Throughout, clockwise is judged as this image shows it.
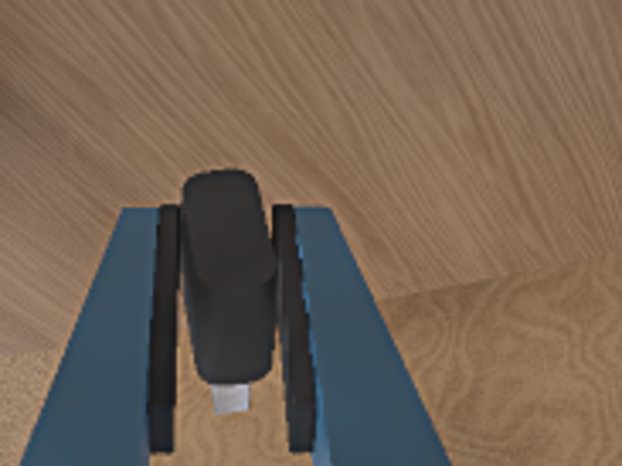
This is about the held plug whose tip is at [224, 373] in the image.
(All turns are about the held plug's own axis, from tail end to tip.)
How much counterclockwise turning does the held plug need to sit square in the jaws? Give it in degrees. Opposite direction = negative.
-8.7

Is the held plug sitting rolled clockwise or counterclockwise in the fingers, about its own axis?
counterclockwise

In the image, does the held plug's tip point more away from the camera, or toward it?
away
